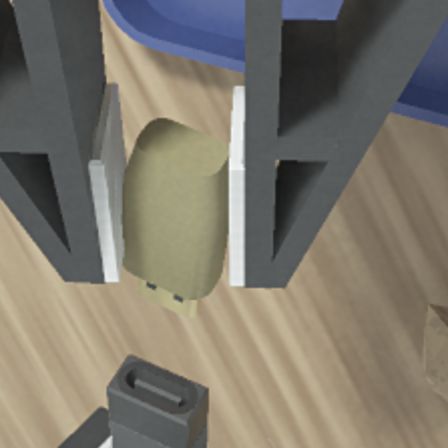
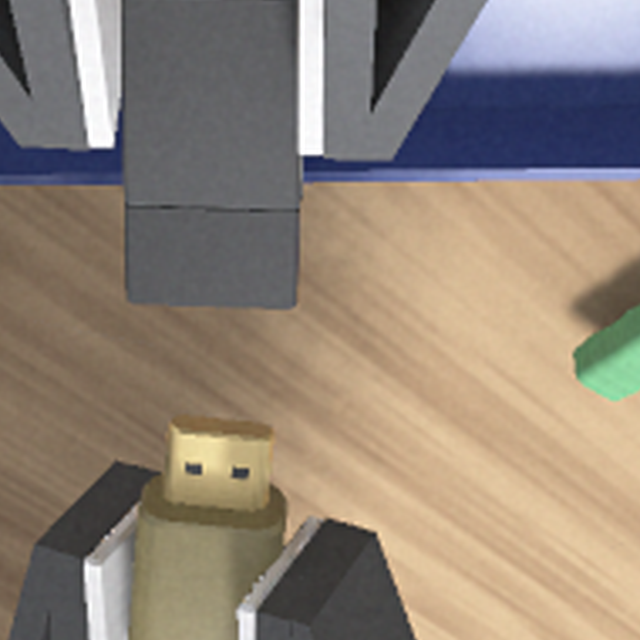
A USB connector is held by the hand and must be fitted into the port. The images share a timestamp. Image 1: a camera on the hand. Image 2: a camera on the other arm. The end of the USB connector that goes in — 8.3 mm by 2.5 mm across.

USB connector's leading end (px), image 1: [168, 300]
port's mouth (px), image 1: [157, 387]
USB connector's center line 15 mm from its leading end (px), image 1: [175, 224]
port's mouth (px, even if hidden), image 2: [214, 287]
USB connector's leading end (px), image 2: [221, 426]
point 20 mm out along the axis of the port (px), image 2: [213, 513]
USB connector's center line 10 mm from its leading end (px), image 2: [211, 531]
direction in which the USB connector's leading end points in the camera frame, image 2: [0.12, -0.92, -0.38]
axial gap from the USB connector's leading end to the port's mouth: 14 mm
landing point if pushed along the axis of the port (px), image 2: [223, 262]
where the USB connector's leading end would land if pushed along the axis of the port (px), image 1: [169, 365]

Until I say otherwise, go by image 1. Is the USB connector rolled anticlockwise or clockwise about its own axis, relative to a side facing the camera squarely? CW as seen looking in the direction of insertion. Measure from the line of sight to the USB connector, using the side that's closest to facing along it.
clockwise

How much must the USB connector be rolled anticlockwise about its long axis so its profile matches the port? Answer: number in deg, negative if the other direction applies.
-1

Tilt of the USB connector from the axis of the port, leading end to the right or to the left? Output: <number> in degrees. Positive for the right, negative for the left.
-4

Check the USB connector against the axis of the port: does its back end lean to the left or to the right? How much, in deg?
4° right

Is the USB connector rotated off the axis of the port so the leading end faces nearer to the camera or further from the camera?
further

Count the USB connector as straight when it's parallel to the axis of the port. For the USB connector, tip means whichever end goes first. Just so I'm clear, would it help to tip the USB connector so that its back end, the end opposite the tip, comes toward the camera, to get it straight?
No

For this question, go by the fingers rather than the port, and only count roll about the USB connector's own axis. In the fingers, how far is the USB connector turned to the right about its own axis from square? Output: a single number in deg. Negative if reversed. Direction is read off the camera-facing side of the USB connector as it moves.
-23

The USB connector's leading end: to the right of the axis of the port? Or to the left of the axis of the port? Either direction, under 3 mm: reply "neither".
neither

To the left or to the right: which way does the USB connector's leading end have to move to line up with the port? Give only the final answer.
left

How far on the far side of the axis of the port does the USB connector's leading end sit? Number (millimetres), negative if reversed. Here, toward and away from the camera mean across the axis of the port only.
3
